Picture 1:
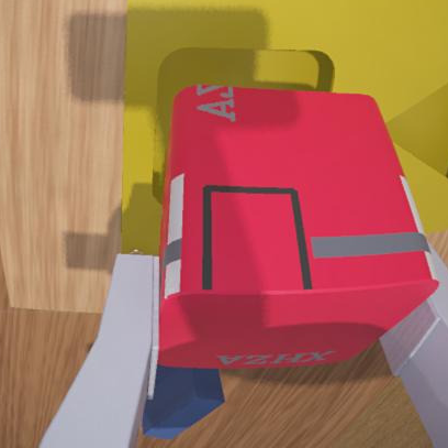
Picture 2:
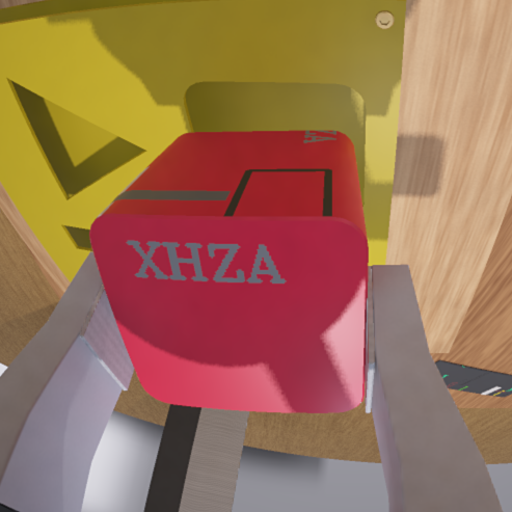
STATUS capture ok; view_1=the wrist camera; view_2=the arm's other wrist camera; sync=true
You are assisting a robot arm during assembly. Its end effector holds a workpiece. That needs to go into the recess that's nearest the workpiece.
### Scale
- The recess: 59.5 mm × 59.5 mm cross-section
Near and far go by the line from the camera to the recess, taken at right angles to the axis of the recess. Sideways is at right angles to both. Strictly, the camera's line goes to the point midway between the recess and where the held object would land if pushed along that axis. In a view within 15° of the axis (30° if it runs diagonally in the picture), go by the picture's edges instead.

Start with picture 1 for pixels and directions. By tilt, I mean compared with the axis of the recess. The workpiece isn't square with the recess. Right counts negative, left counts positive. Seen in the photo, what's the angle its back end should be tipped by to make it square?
-16°
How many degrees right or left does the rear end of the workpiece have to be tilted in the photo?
16° right.
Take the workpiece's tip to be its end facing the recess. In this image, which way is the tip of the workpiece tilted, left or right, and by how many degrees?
Right, 16 degrees
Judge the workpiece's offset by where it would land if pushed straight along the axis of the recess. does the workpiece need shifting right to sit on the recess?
no
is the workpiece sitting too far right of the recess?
yes
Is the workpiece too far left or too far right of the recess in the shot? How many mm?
Right, 2 mm
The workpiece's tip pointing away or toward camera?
toward
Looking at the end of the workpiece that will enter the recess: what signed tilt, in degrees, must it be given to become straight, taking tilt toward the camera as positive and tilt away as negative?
-15°
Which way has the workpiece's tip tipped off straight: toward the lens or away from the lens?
Toward the lens, by 15°.
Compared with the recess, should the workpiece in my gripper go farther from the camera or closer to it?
It should go farther from the camera.
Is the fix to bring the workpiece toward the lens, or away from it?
Away from the lens, 3 mm.
